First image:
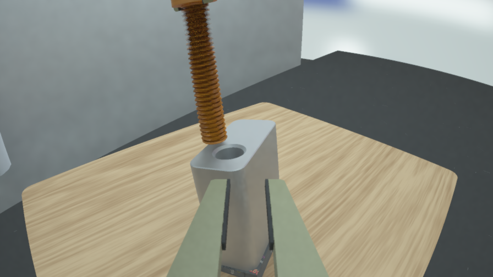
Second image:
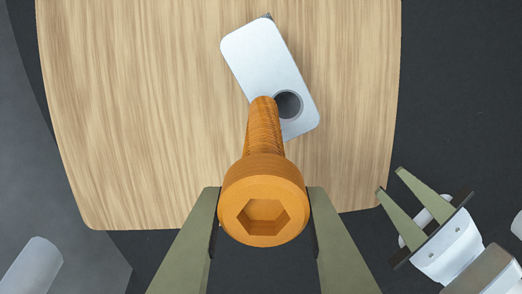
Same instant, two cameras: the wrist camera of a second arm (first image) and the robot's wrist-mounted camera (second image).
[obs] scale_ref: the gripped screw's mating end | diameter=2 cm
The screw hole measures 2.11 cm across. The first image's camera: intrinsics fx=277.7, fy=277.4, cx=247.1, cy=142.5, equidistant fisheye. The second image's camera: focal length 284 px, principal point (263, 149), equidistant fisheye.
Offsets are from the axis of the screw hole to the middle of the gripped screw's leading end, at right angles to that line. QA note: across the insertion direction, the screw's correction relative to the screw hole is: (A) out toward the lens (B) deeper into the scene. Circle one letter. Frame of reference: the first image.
A

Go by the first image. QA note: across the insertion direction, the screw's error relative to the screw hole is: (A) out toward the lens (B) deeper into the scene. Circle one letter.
B

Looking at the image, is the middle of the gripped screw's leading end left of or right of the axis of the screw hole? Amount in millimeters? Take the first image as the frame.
9 mm left

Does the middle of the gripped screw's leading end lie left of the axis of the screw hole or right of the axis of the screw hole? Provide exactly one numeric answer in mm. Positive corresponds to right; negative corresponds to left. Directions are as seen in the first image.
-9
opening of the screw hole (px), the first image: (229, 151)
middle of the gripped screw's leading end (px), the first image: (214, 139)
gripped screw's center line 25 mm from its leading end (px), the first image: (209, 108)
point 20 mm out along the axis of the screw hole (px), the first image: (225, 125)
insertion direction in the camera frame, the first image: [0.11, 0.90, 0.42]
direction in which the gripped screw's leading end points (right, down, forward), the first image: [0.11, 0.90, 0.42]
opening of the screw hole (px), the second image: (286, 106)
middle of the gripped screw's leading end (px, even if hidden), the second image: (263, 108)
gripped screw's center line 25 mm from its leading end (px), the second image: (263, 120)
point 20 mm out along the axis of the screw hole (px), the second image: (288, 115)
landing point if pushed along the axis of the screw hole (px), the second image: (263, 106)
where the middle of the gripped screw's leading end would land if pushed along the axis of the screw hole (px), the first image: (215, 145)

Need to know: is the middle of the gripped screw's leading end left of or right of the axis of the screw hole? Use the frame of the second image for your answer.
left

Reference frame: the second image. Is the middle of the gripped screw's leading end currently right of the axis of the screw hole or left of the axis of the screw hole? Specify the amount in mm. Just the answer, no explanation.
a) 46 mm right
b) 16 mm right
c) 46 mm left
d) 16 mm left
d
